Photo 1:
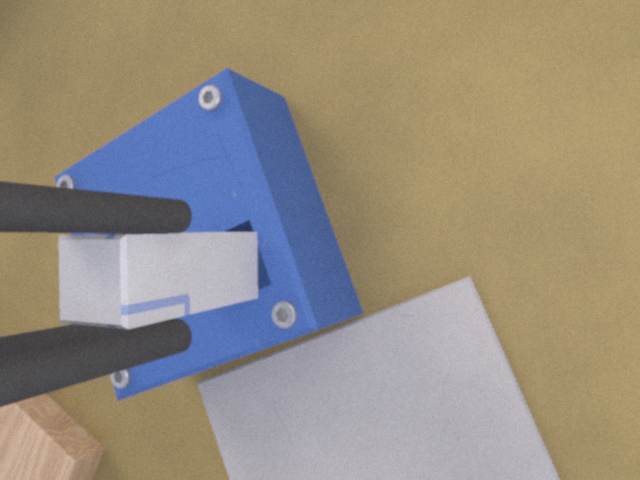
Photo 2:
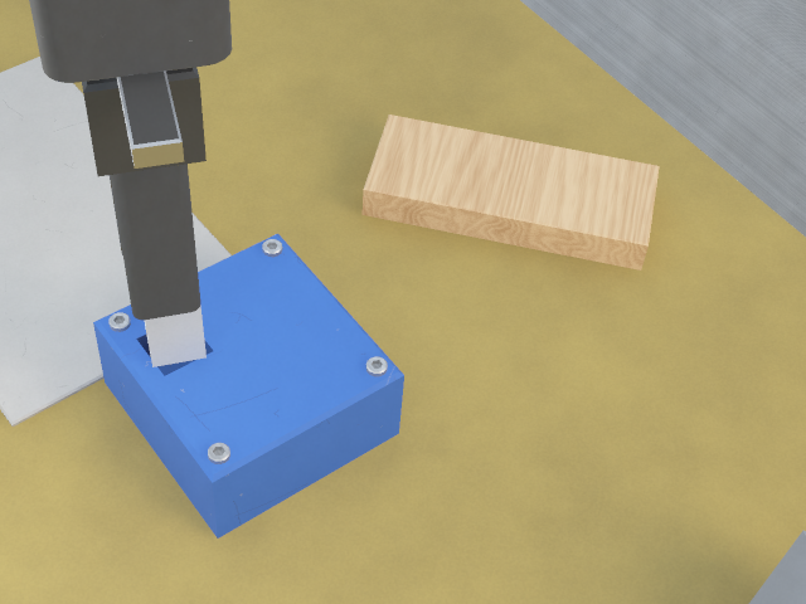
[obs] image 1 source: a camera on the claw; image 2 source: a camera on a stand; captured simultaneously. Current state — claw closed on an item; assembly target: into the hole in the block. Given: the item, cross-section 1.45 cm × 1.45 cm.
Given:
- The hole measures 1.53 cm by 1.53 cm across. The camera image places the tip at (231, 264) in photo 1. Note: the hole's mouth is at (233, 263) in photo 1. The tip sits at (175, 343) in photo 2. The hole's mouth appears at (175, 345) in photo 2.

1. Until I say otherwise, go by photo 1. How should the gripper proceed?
Roll the item 22 deg counterclockwise, as seen from its rear end. Then slide it straight in.

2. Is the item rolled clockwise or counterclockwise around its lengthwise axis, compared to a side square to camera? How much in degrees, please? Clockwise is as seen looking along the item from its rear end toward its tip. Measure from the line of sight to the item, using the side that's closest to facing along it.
clockwise, 7 deg
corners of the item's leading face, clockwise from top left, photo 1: (207, 235), (256, 235), (256, 294), (207, 291)
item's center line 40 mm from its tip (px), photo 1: (91, 280)
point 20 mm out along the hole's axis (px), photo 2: (169, 298)
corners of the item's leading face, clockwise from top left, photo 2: (148, 330), (195, 321), (203, 357), (155, 366)
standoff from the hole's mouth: 0.0003 m
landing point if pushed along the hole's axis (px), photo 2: (175, 344)
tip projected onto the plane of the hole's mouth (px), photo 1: (232, 264)
